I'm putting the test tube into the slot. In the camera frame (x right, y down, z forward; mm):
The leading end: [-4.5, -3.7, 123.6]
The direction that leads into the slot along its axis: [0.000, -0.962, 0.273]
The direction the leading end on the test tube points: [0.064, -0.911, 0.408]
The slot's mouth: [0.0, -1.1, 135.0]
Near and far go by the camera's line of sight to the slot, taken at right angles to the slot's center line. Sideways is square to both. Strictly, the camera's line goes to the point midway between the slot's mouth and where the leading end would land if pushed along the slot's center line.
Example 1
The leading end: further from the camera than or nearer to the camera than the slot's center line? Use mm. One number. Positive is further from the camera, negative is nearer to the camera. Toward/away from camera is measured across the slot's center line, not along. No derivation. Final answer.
-11.6
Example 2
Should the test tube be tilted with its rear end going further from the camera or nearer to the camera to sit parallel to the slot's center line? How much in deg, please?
8.2° further
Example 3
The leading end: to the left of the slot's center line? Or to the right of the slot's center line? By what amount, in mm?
4.7 mm left
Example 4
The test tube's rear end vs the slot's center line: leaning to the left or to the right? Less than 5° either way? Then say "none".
none
